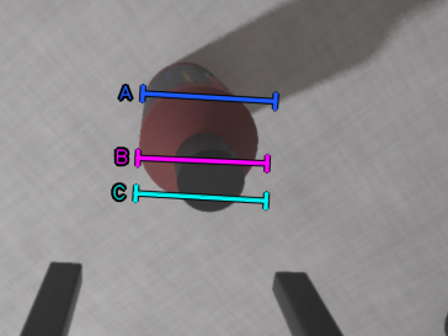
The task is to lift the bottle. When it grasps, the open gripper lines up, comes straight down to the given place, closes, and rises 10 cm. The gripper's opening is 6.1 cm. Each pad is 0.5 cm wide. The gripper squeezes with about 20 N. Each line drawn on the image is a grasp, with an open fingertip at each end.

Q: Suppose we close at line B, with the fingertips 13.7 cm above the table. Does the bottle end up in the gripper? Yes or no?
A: Yes
